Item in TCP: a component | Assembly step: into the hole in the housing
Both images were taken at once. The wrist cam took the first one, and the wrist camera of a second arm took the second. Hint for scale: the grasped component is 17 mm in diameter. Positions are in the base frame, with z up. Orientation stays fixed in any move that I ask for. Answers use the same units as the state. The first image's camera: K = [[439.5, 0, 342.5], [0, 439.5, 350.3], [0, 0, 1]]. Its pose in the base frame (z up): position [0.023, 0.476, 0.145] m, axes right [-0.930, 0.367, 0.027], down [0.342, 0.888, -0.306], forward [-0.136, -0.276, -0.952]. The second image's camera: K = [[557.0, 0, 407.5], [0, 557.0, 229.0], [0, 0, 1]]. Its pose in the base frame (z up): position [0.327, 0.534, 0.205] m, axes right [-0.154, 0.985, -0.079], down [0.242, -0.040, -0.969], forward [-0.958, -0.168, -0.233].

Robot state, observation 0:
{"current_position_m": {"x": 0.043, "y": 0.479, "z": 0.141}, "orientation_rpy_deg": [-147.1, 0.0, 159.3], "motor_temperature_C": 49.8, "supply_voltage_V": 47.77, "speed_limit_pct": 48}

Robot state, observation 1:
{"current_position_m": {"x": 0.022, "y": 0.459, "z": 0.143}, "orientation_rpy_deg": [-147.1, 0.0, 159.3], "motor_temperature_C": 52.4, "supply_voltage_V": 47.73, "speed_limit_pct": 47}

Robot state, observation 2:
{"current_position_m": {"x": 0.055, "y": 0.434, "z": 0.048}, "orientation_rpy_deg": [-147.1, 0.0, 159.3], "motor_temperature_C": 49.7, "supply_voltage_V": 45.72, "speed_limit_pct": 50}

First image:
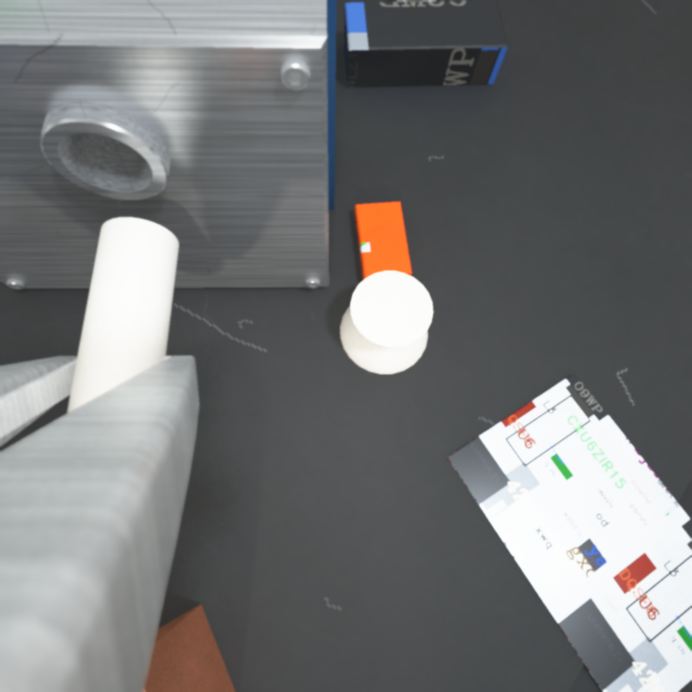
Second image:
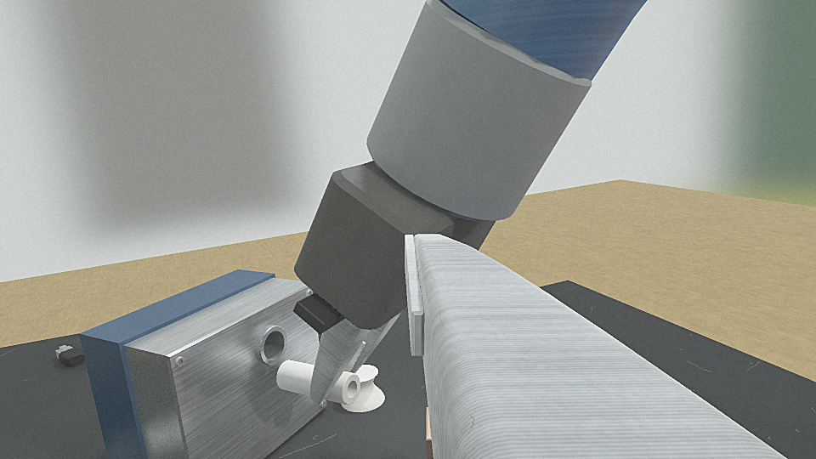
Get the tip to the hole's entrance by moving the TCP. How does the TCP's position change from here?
{"x": -0.002, "y": -0.006, "z": 0.018}
